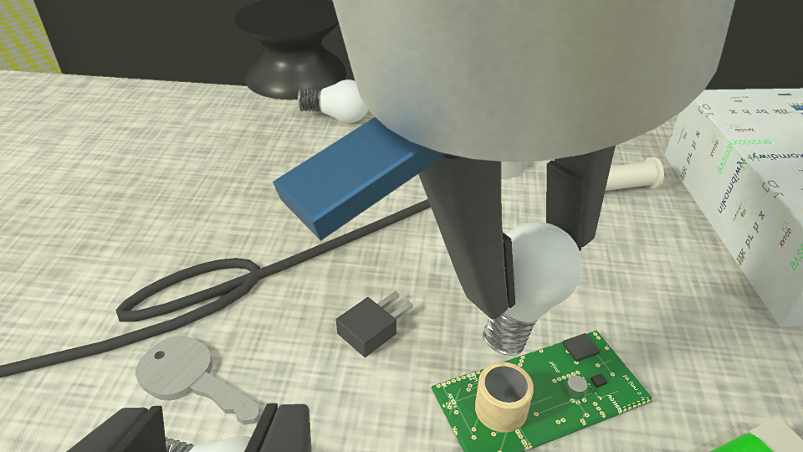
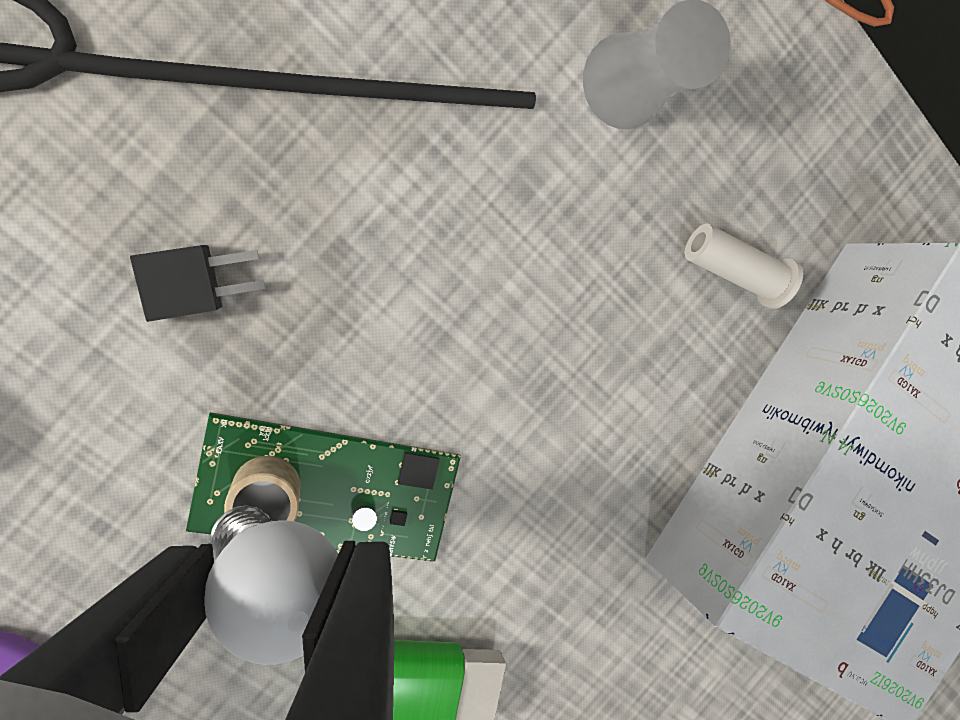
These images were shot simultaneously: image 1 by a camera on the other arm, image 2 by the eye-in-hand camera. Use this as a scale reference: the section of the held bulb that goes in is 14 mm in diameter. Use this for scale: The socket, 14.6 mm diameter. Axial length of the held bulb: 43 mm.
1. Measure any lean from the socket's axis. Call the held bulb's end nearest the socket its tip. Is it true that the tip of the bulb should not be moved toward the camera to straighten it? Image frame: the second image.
No

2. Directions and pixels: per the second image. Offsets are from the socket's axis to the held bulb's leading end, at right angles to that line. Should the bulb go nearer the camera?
No

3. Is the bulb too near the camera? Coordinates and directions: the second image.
Yes

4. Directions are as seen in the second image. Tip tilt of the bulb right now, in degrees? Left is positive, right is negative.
+18.3°

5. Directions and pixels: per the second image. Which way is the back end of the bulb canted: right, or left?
It's canted right.

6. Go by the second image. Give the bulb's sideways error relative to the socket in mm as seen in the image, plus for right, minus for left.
-3.2 mm

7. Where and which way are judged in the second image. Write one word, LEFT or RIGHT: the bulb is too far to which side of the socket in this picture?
LEFT
